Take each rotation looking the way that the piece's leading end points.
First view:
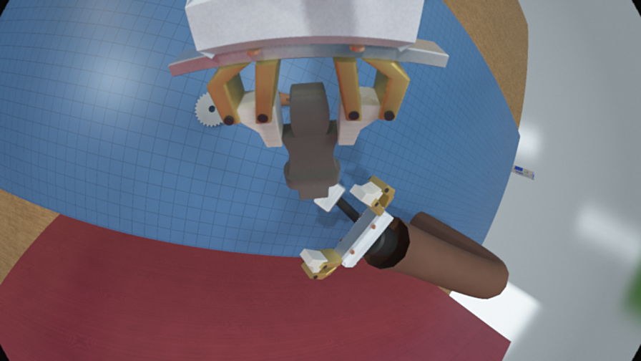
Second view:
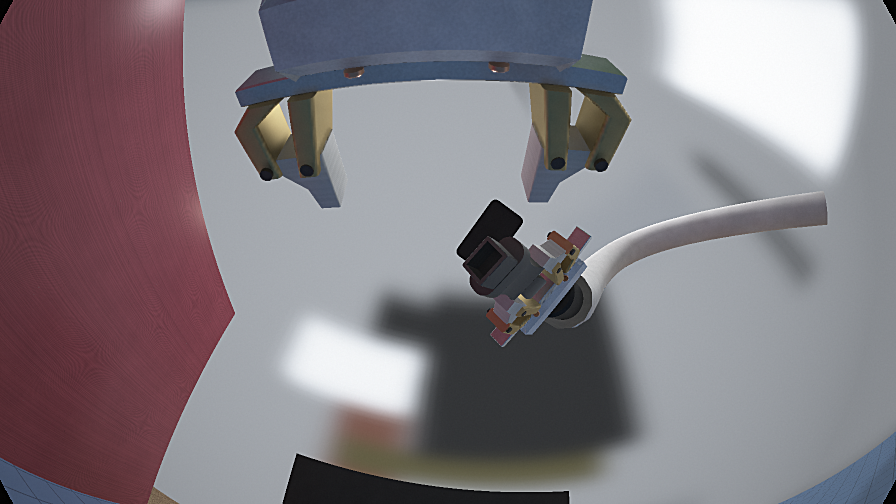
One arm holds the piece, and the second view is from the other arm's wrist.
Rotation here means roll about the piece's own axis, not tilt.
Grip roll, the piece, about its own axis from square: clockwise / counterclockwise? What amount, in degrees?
Counterclockwise, 5 degrees
